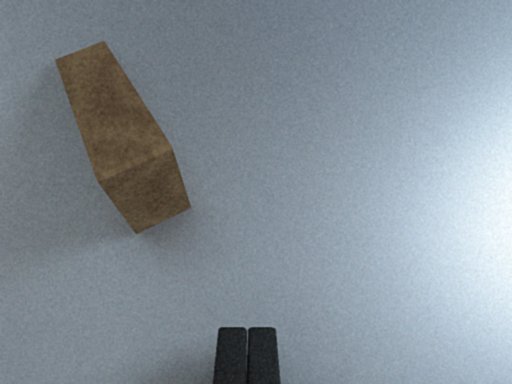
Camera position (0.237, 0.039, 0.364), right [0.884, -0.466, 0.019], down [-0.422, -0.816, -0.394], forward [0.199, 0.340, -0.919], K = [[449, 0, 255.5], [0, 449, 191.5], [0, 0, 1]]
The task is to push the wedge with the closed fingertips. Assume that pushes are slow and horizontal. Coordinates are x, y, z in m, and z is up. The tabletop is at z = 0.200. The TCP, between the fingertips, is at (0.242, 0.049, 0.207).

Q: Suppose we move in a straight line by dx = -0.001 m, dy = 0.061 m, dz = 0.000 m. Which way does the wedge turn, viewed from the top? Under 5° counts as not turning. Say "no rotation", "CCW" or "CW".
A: no rotation
